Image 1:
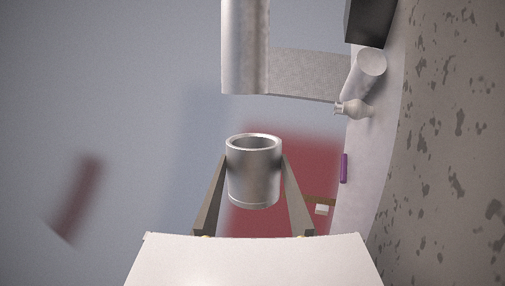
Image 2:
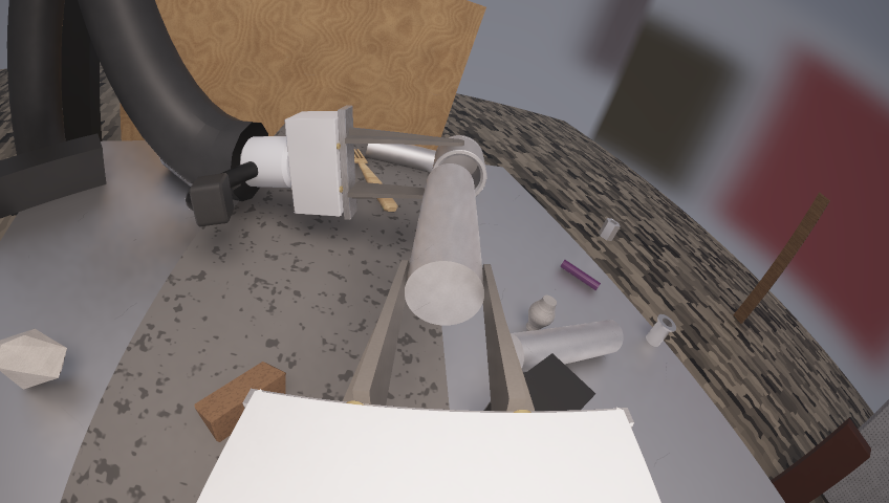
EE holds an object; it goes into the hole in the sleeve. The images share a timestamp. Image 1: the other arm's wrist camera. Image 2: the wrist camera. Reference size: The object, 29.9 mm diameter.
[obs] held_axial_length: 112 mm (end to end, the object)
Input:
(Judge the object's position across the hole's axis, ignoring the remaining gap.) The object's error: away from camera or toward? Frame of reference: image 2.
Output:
Toward the camera.

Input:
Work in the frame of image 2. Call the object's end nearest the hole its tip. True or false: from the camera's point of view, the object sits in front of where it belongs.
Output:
True

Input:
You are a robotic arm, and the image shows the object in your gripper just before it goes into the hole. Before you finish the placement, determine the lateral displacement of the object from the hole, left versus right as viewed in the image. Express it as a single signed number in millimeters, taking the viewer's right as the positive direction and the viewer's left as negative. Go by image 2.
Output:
-6.0 mm

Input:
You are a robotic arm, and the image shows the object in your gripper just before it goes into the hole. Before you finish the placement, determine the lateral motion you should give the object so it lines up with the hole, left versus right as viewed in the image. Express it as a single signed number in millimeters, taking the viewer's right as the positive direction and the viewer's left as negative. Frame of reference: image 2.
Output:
+6.0 mm

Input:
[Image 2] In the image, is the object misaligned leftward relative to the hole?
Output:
Yes
